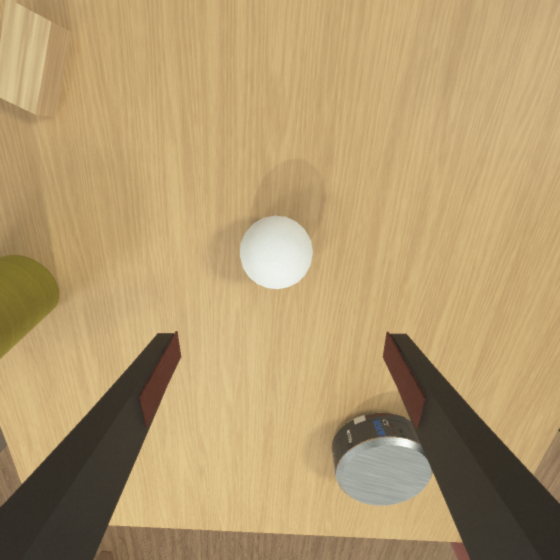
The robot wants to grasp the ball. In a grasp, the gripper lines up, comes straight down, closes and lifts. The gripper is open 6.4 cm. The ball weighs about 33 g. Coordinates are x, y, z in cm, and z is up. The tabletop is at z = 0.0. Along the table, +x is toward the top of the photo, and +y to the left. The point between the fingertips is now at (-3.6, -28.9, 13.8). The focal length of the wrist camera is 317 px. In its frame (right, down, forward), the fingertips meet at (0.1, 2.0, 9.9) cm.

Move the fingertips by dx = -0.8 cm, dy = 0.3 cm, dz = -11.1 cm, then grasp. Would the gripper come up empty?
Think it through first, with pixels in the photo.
Open fingertips: (227, 254) and (326, 254)
Their height above the table: 2.7 cm
Way in: clear.
The fingers overlap it by 2.0 cm from their tips.
Width at the pads: 4.6 cm
Once gripped, the pads press on it about 10° from head-on.
Weight: about 33 g
Center of mass: (276, 252), 0.1 cm horizontally from the middle of where it's gripped
The pads can hold that.
Answer: No.
